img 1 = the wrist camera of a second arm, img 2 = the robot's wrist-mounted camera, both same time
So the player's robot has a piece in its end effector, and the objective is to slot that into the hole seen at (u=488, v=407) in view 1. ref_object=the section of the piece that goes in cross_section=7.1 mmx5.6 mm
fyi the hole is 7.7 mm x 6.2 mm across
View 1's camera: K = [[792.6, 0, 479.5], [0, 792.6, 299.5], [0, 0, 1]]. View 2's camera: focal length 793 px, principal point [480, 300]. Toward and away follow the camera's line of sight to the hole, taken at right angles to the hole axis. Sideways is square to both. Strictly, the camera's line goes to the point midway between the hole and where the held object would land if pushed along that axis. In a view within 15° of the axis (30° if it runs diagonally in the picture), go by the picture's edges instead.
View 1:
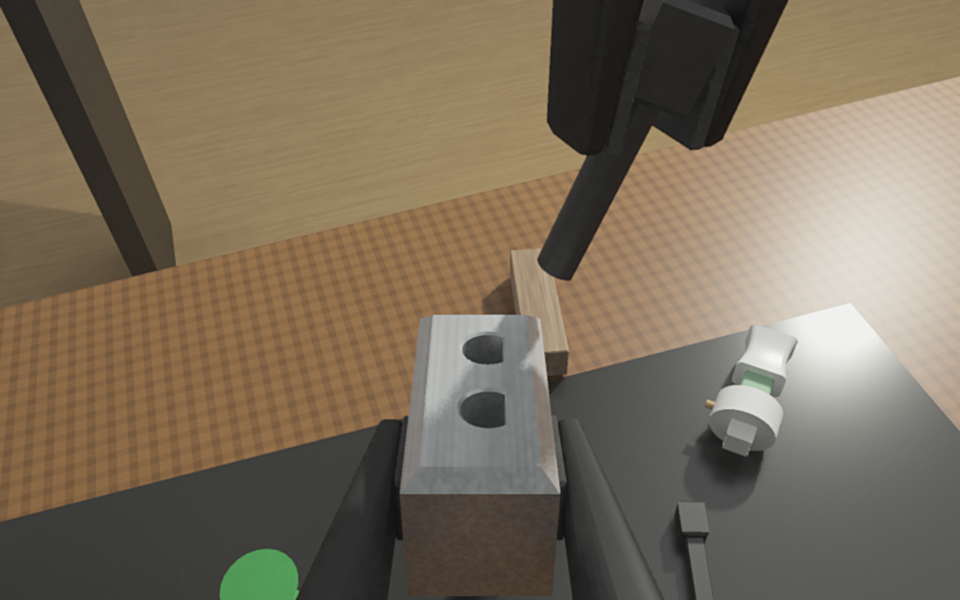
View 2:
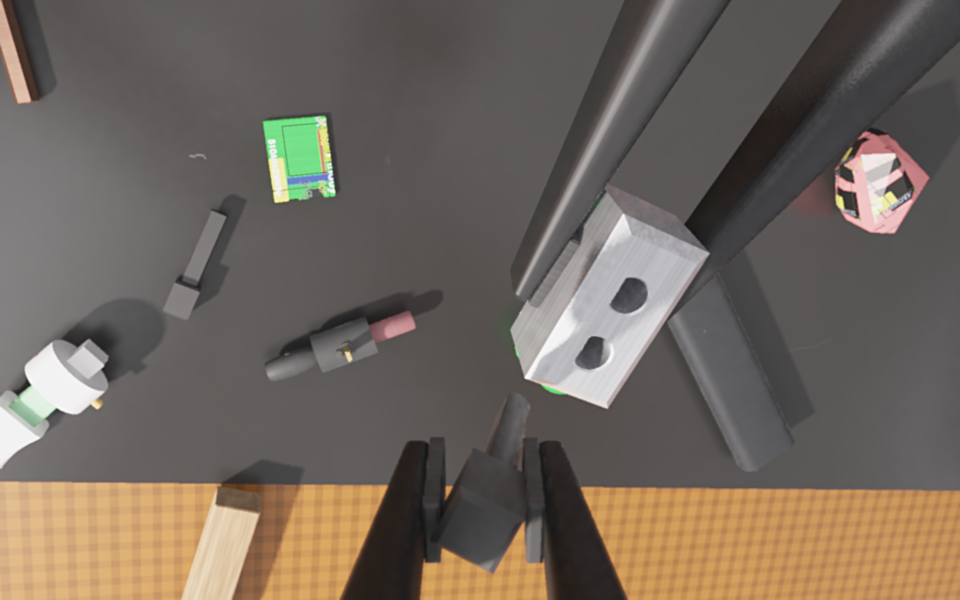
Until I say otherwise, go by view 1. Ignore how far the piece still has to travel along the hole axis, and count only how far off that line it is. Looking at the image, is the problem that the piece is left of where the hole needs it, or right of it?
It's right of it.
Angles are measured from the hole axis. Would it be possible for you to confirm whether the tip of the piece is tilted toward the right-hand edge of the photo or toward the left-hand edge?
It is tilted toward the left-hand edge.
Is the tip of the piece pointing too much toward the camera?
No
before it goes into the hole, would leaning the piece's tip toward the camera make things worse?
no
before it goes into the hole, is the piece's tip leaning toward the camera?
no
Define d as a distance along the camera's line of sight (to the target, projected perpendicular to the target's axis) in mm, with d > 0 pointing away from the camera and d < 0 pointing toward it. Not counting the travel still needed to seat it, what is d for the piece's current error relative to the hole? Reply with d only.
28.8
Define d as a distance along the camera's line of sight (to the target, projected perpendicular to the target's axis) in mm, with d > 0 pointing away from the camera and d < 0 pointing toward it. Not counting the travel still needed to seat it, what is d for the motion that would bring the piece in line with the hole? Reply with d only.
-28.8
